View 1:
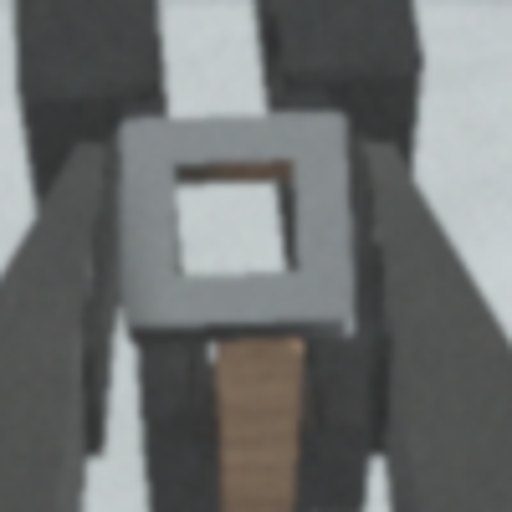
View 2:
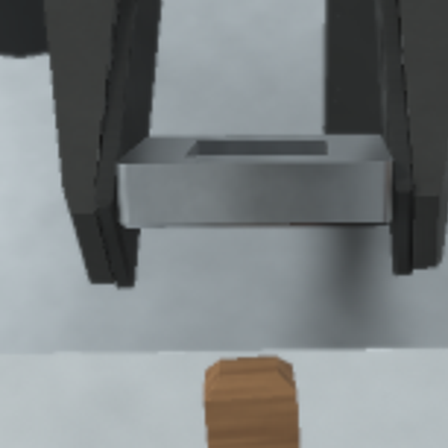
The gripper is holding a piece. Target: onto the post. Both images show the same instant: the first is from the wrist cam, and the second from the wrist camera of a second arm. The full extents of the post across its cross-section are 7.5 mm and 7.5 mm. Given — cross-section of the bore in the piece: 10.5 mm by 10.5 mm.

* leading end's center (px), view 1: (237, 238)
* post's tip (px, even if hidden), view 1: (257, 315)
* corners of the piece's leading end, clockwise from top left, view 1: (126, 143), (344, 134), (354, 338), (125, 347)
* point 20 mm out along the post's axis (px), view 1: (259, 212)
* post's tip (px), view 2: (248, 365)
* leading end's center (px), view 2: (260, 206)
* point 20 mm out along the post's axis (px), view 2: (230, 119)
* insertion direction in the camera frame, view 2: [0.06, 0.94, 0.33]
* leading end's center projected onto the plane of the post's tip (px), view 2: (270, 369)
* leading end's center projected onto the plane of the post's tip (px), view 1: (237, 305)
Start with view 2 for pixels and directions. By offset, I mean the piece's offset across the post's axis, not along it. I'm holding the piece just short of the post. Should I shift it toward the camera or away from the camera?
I should shift it away from the camera.
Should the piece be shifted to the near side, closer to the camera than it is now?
No
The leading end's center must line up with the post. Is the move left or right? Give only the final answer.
left
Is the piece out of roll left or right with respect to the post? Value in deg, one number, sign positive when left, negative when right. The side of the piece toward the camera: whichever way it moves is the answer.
4
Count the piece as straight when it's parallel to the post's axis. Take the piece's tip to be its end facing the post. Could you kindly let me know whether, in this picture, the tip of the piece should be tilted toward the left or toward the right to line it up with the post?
The tip should be tilted toward the right.
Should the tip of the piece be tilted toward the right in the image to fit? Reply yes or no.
yes
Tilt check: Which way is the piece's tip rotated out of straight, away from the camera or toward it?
The tip is rotated 3° toward the camera.
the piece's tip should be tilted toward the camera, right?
no
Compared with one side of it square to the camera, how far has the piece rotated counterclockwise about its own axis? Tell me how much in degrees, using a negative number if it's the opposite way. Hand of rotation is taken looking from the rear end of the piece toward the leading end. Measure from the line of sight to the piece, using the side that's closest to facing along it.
-2
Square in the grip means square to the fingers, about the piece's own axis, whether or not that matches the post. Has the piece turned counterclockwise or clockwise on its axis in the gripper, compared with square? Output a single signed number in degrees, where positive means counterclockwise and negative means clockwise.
1
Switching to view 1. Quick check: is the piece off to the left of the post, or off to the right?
It's off to the left.
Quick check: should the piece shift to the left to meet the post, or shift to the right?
It should shift to the right.
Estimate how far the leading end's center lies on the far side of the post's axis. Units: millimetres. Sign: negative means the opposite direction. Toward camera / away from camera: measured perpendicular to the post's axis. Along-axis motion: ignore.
1.0
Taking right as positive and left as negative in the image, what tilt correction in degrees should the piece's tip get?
-3°
